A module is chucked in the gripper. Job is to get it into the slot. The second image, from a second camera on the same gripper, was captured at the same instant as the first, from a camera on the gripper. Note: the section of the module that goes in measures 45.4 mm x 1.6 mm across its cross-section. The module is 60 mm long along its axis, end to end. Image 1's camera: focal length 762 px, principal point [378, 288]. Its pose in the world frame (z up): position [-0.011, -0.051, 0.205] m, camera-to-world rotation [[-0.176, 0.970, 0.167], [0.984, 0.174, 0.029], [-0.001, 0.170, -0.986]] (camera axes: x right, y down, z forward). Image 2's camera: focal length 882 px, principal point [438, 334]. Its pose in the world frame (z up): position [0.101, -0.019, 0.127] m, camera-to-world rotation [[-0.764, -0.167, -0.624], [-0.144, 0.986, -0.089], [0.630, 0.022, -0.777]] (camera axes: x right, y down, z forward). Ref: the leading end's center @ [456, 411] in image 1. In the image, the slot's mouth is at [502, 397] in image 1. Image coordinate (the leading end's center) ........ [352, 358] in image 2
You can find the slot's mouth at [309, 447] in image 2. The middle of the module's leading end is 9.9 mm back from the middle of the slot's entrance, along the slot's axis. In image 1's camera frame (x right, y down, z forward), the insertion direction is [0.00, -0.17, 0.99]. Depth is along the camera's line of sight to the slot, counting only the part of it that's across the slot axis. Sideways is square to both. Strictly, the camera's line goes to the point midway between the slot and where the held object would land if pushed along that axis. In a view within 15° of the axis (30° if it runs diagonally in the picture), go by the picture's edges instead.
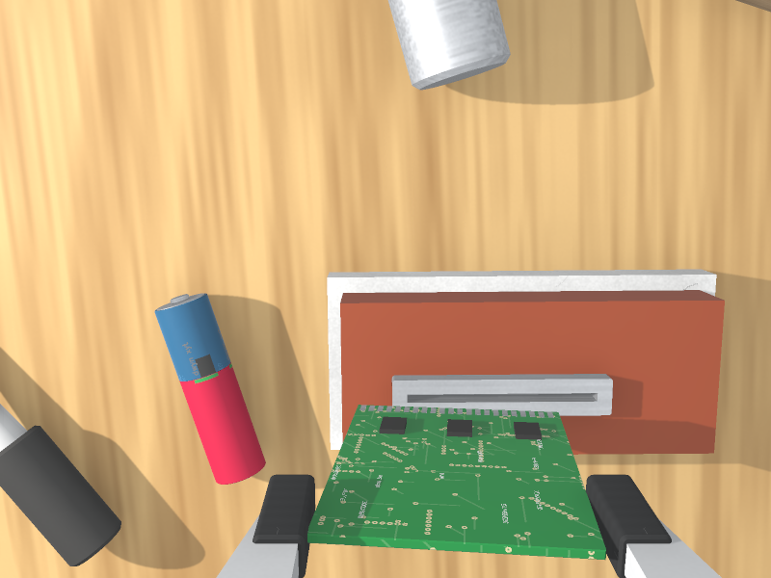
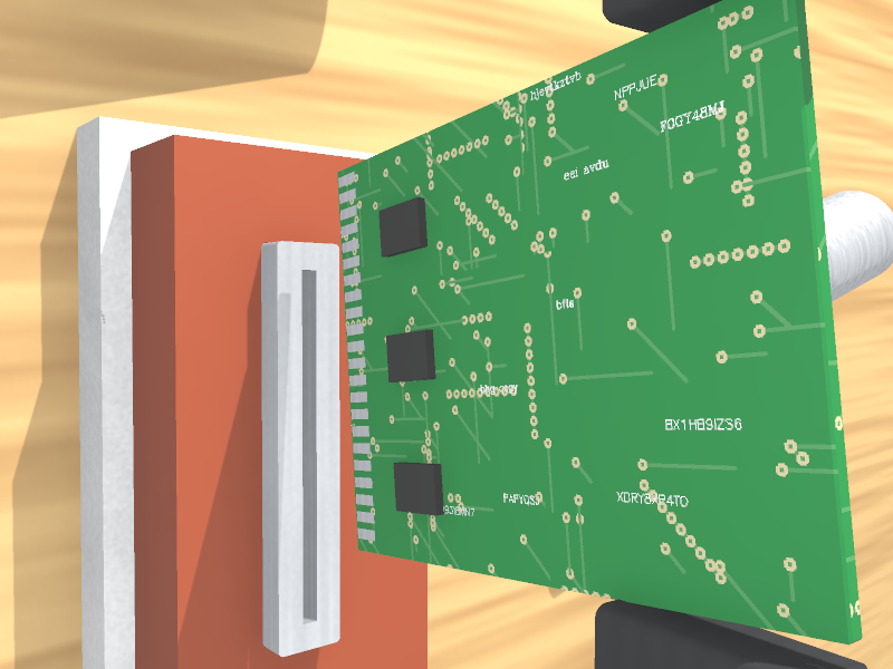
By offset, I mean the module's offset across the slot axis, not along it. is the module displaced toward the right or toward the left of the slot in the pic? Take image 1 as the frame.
toward the left
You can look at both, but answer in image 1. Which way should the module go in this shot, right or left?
It should go right.
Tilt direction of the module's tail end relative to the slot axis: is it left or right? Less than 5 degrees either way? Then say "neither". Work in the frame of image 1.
Left
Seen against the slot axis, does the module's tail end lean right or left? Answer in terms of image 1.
Left
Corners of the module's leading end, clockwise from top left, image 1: [359, 404], [556, 411], [556, 418], [359, 411]
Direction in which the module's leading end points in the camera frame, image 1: [0.11, -0.19, 0.98]
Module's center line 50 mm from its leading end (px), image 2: [704, 314]
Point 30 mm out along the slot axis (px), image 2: [460, 482]
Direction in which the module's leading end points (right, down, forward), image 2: [-0.61, 0.09, 0.79]
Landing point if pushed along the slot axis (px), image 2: [310, 355]
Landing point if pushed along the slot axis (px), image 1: [452, 397]
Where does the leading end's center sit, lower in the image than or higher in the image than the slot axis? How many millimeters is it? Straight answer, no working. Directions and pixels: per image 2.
Higher, 11.7 mm
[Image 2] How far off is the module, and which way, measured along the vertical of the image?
11.7 mm toward the top
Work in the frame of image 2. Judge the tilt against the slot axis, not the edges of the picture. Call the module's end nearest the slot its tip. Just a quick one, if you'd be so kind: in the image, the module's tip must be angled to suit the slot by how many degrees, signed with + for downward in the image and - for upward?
-6°
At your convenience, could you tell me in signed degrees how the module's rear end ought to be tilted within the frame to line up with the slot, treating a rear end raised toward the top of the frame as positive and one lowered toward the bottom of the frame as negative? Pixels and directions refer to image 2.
-6°
